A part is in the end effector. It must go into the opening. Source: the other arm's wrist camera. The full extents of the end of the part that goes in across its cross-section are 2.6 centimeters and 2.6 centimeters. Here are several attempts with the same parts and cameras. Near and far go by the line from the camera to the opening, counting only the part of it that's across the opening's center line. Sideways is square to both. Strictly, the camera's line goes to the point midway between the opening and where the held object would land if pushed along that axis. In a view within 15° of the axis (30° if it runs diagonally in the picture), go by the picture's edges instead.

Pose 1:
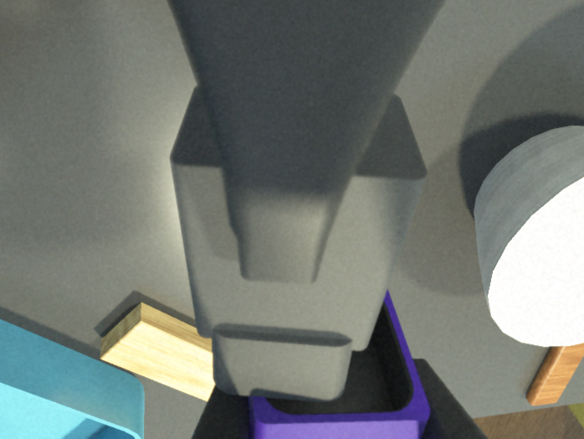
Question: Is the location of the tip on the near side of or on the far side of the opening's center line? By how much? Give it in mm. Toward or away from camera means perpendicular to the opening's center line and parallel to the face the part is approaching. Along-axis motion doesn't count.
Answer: 3.1 mm to the near side

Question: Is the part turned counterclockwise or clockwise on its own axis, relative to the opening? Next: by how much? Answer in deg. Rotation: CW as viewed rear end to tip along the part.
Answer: 7 deg clockwise

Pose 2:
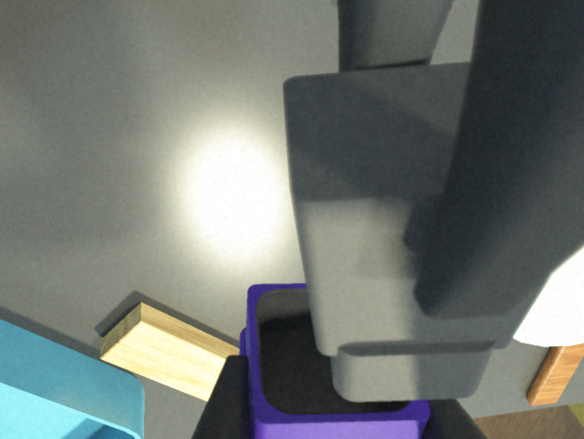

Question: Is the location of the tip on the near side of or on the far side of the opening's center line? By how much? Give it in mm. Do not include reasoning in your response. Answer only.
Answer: 1.1 mm to the near side

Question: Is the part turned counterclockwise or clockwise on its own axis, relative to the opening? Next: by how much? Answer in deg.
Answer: 4 deg clockwise

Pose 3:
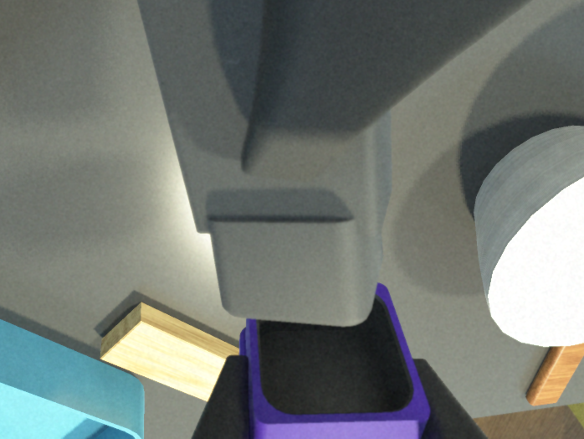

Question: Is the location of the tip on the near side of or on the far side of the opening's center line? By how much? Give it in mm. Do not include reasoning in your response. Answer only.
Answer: 5.7 mm to the near side

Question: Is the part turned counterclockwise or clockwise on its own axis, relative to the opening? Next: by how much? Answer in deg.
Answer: 22 deg clockwise

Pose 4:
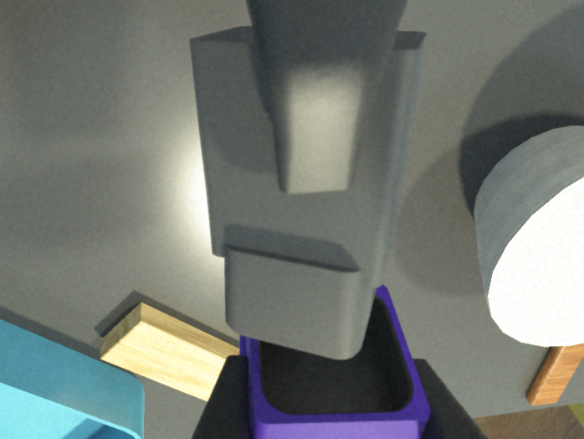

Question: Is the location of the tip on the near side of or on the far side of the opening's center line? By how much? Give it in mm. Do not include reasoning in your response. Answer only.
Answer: 2.2 mm to the near side

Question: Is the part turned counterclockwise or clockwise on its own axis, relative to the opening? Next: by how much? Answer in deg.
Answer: 24 deg clockwise

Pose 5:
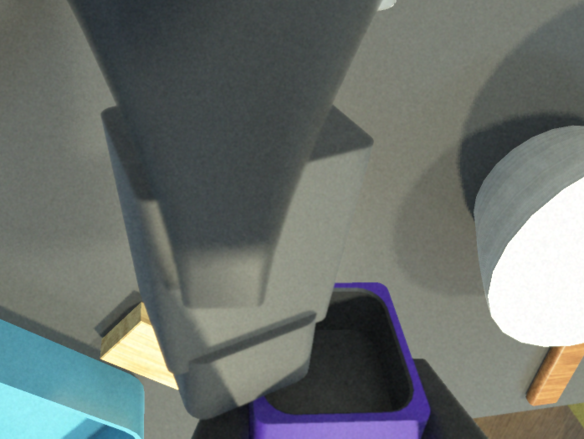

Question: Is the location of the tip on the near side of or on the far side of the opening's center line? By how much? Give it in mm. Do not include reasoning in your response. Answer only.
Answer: 5.5 mm to the near side

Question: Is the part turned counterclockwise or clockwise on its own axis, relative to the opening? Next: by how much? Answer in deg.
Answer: 22 deg counterclockwise

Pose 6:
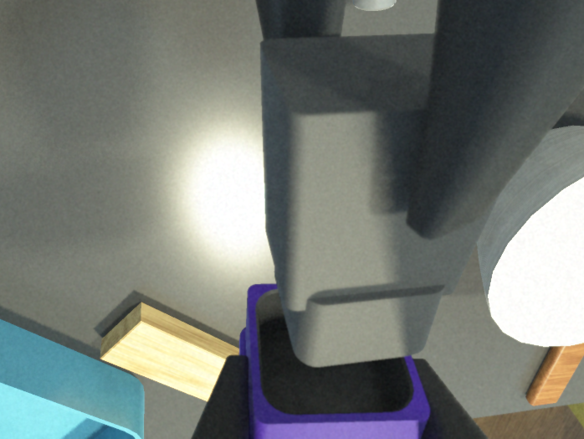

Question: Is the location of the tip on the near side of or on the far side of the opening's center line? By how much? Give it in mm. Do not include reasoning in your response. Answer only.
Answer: 1.4 mm to the far side

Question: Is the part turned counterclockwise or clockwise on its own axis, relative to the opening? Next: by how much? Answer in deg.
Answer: 6 deg counterclockwise

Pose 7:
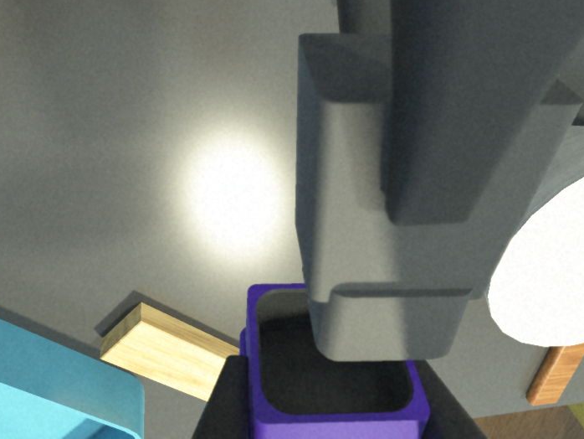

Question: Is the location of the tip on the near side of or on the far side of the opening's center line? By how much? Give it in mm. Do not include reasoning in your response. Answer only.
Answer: 3.2 mm to the far side

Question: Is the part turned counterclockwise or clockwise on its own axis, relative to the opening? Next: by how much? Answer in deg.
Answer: 0 deg

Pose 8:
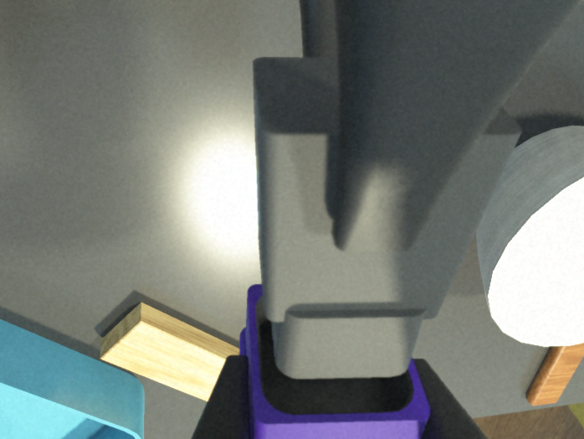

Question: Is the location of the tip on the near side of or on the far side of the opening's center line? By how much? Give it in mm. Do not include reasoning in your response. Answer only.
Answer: 0.0 mm

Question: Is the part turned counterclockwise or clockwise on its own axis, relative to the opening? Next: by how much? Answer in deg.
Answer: 0 deg
